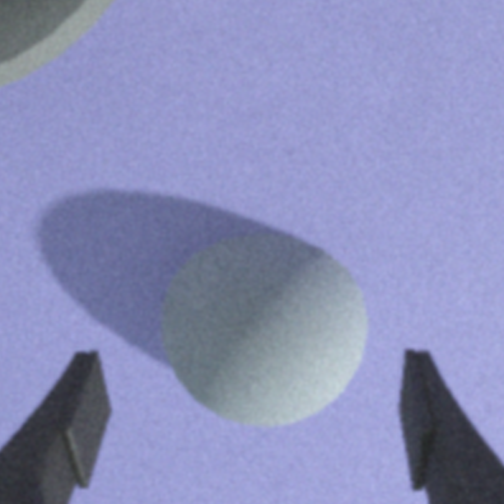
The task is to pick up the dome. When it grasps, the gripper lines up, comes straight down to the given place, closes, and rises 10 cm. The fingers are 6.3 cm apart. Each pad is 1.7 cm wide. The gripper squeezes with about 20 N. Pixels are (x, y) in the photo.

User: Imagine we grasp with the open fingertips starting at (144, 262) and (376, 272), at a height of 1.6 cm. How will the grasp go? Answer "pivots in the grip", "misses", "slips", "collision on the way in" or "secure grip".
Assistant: slips
